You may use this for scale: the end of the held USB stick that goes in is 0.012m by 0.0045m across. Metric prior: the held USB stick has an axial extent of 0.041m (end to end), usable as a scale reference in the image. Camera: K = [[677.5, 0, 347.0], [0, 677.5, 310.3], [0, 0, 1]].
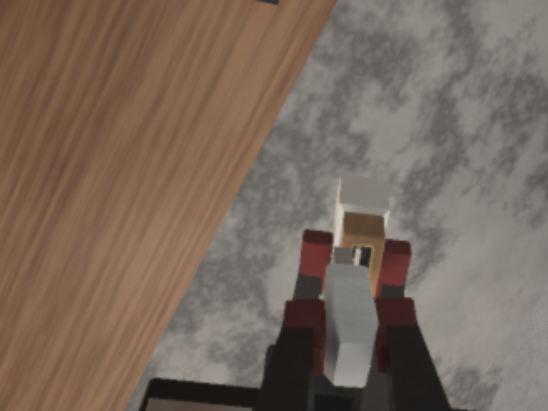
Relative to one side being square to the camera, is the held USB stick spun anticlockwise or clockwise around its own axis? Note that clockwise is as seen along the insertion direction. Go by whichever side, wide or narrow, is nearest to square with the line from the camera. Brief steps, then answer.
Across its leading end, its midline runs from [330, 266] to [347, 268]
Square to the camera, that would run from [330, 268] to [347, 266]
So it's rolled about 15° clockwise
Final answer: clockwise
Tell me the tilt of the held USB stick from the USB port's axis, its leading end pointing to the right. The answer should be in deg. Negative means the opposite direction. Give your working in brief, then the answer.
Leading end at [339, 267]
30 mm back along its center line: [348, 335]
If it were straight, that would be at [337, 336]
The difference has a component of 11.6 px to the right
At about 4.55 px/mm, that's 11.6 / 4.55 = 2.5 mm
Its rear end leans asin(2.5 / 30) = 5° that way, so its leading end points to the left
Final answer: -5
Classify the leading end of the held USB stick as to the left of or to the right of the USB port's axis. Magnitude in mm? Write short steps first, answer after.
Leading end at [339, 267], USB port at [359, 266]
Gap along the axis ≈ 4.8 mm
Pushed straight in, it lands at [339, 257]
Its miss has a component of 20.0 px to the left
Scale that way ≈ 3.8 px/mm
Offset = 20.0 / 3.8 = 5.3 mm
Final answer: 5.3 mm left
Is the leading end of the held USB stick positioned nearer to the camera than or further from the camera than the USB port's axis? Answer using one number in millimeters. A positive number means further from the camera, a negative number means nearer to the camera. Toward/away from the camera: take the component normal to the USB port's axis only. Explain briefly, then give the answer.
Leading end at [339, 267], USB port at [359, 266]
Gap along the axis ≈ 4.8 mm
Pushed straight in, it lands at [339, 257]
Its miss has a component of 8.9 px nearer to the camera
Scale that way ≈ 3.3 px/mm
Offset = 8.9 / 3.3 = 2.7 mm
Final answer: -2.7
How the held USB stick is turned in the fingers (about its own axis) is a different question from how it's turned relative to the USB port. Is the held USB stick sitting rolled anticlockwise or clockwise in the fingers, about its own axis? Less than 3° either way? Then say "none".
clockwise
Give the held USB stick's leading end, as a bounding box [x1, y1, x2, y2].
[327, 245, 351, 287]
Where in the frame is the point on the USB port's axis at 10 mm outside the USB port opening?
[359, 287]
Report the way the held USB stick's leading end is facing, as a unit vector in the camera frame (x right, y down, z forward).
[-0.08, -0.55, 0.83]
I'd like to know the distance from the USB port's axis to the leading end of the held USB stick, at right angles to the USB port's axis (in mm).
5.9
